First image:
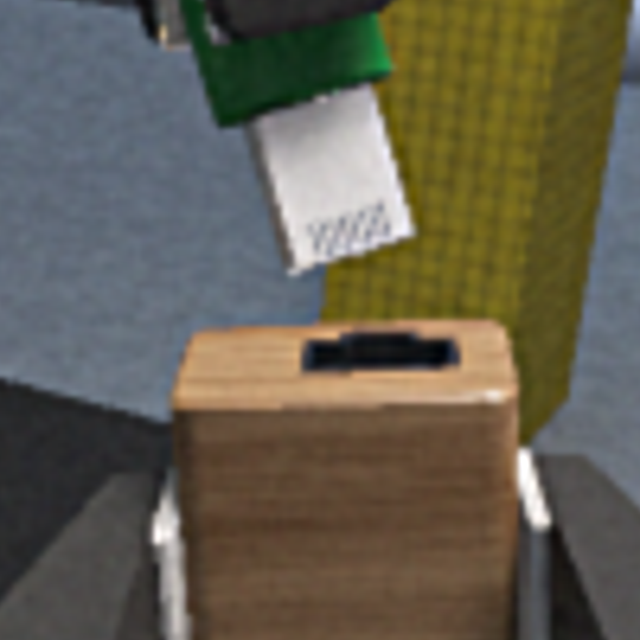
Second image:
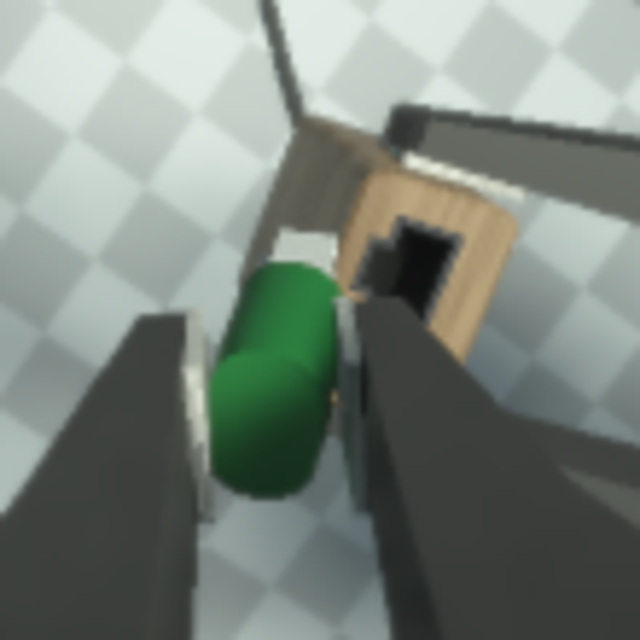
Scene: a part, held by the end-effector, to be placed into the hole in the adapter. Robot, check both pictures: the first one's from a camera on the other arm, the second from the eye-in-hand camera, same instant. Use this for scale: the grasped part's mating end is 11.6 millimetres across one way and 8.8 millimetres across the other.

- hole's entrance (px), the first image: (379, 354)
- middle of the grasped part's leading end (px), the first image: (348, 254)
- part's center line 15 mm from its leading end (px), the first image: (304, 103)
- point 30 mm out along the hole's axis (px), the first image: (368, 12)
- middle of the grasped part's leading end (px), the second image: (306, 277)
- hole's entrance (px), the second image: (410, 278)
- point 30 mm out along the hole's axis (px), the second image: (485, 354)
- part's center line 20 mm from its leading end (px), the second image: (284, 353)
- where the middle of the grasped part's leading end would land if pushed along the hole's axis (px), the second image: (297, 265)
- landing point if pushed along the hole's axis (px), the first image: (350, 308)

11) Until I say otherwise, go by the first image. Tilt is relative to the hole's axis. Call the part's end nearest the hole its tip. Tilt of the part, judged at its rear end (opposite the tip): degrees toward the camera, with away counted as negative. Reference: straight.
-14°

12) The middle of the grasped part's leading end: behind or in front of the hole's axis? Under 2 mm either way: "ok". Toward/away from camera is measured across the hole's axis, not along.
behind

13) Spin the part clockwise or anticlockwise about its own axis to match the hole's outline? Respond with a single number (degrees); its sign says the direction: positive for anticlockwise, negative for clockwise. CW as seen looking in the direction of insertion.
-18

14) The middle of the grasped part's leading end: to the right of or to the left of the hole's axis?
left

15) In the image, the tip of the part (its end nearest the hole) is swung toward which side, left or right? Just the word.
right

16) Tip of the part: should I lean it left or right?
Left.

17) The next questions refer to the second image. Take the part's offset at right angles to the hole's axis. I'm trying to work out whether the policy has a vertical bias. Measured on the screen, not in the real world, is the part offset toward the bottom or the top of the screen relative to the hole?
Top

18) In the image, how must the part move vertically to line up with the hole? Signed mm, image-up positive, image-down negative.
-1.9 mm
